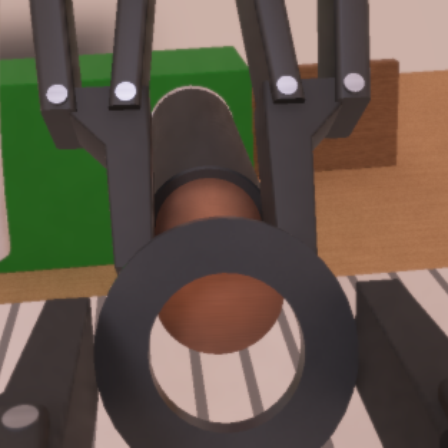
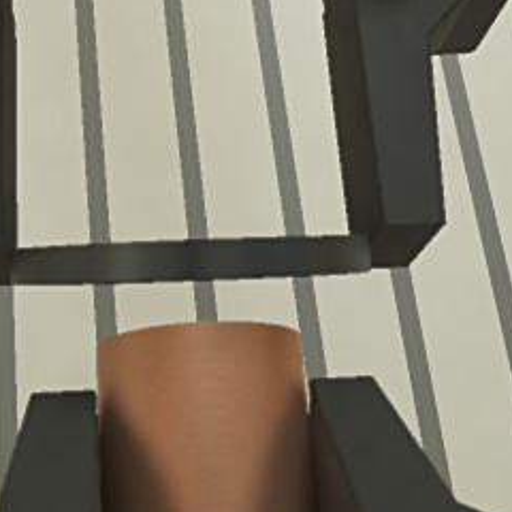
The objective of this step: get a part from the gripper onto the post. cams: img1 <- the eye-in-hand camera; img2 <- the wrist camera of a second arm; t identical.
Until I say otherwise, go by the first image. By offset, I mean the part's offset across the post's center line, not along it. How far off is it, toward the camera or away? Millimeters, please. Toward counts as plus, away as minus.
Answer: -5.1 mm

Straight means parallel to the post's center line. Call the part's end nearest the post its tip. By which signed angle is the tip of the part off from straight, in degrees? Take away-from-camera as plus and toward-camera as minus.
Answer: +15°

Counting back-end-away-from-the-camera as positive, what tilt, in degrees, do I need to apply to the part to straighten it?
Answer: 15 degrees

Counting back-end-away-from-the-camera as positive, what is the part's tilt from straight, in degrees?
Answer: -15 degrees
